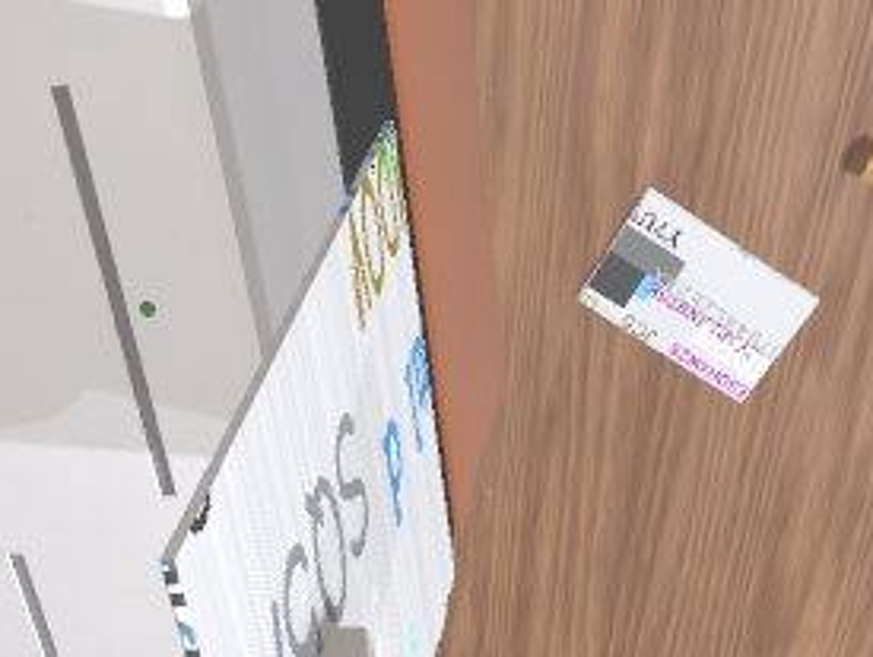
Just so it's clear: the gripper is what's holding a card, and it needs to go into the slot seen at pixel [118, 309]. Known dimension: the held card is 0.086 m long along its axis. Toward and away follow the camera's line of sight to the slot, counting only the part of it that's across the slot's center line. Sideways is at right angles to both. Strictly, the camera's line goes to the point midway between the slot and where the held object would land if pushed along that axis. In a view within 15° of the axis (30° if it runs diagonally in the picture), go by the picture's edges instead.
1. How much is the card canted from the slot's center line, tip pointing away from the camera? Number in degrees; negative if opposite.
1

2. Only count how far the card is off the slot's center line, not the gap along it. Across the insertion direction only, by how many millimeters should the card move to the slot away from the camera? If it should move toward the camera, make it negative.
+29.0 mm

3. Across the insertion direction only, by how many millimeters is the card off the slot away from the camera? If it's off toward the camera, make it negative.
-29.0 mm

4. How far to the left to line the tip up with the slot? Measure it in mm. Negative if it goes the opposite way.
34.3

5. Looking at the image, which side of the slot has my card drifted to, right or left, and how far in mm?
Right, 34.3 mm
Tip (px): [423, 368]
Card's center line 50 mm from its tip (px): [348, 611]
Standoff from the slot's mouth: 25.1 mm
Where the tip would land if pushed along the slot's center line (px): [453, 284]
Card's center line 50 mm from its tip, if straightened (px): [336, 611]
